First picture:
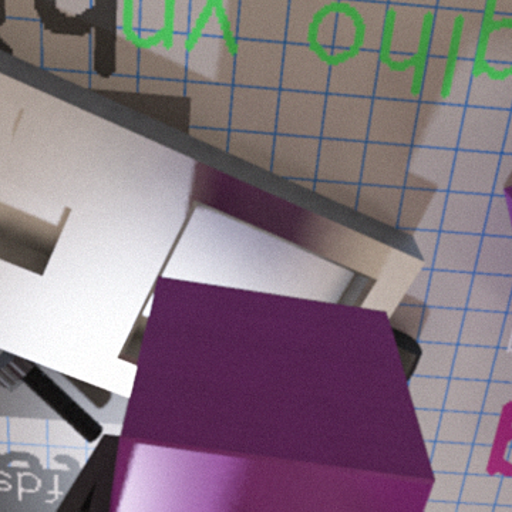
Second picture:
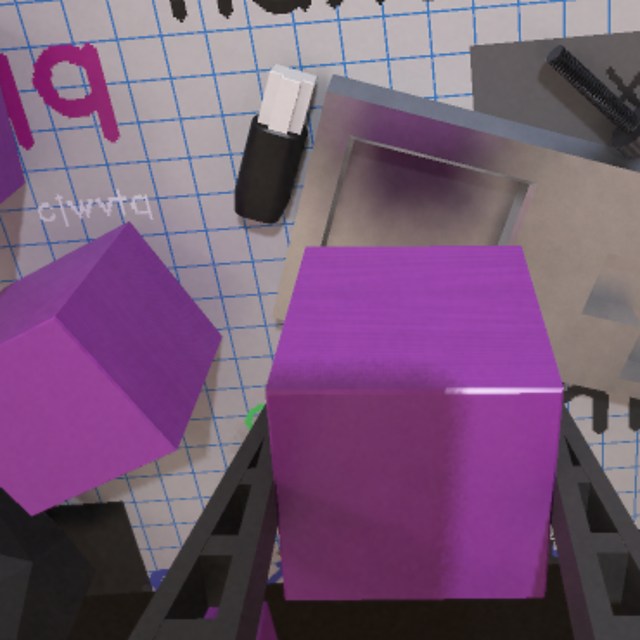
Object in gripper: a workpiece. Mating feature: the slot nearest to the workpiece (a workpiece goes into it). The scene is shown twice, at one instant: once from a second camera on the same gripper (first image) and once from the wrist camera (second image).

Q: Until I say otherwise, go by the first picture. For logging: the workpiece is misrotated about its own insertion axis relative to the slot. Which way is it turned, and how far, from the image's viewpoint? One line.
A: counterclockwise 16 degrees
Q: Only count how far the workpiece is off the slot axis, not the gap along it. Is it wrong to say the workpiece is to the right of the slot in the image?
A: No
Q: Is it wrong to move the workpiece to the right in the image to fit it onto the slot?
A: Yes
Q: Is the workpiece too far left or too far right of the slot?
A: right
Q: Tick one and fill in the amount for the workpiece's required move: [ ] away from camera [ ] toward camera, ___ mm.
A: Away from camera, 5 mm
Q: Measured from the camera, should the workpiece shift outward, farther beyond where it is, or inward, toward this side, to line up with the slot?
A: Outward
